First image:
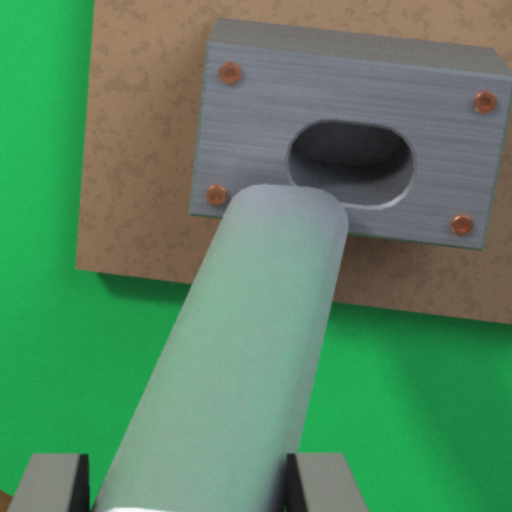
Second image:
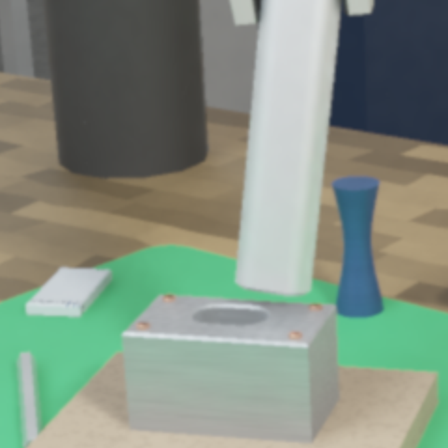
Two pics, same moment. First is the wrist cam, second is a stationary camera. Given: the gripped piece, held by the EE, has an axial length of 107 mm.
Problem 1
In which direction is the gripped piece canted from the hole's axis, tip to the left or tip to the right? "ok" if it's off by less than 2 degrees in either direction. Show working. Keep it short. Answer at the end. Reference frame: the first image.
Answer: Tip at (287, 220)
50 mm back along its center line: (246, 342)
If it were straight, that would be at (283, 312)
The difference has a component of 39.3 px to the left
At about 6.0 px/mm, that's 39.3 / 6.0 = 6.6 mm
Its tail end leans asin(6.6 / 50) = 8° that way, so its tip points to the right
Answer: right
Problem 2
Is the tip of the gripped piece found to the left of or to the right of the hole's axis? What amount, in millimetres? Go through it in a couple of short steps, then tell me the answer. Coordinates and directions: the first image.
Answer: Tip at (287, 220), hole at (350, 165)
Gap along the axis ≈ 5.5 mm
Pushed straight in, it lands at (287, 212)
Its miss has a component of 65.1 px to the left
Scale that way ≈ 4.88 px/mm
Offset = 65.1 / 4.88 = 13.3 mm
Answer: left, 13.3 mm
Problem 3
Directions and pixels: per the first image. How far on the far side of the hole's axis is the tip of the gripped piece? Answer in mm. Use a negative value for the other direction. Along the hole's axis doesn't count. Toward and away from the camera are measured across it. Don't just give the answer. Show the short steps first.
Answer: The first image: tip at (287, 220), hole at (350, 165)
The second image: tip at (272, 288), hole at (230, 314)
Let g be the gap along the axis, d the offset away from the first image's camera, and s the offset to the right in the first image
s ≈ -13.3 mm
In the first image it looks 9.3 mm out along the axis: 0.26 g + 0.96 d + 0.1 s = 9.3
In the second image it looks 7.8 mm out along the axis: 0.94 g + 0.35 d + 0.05 s = 7.8
Solving: g = 5.4 mm, d = 9.6 mm
Answer: 9.6
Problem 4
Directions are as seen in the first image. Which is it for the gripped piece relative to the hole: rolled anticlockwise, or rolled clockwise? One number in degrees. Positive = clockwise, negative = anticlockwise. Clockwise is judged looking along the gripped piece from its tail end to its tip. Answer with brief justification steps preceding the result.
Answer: Across its tip, its midline runs from (233, 216) to (342, 223)
Matched to the hole, that would run from (233, 211) to (342, 229)
So it's rolled about 6° anticlockwise
Answer: -6
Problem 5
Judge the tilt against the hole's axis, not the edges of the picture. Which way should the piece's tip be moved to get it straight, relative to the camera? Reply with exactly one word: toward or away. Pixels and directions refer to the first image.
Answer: away
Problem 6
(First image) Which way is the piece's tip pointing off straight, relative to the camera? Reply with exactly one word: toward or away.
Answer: toward
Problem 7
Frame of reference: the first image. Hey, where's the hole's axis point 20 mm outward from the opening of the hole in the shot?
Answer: (354, 192)
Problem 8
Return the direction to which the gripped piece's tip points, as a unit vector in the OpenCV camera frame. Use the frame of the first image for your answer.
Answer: [0.22, -0.44, 0.87]
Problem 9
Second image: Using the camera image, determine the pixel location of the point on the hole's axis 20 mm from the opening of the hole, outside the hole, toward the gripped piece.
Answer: (226, 256)
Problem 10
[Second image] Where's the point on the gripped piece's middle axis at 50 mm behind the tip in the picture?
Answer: (287, 139)
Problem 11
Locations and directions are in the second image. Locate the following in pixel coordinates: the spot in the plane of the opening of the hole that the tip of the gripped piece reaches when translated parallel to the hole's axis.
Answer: (273, 304)
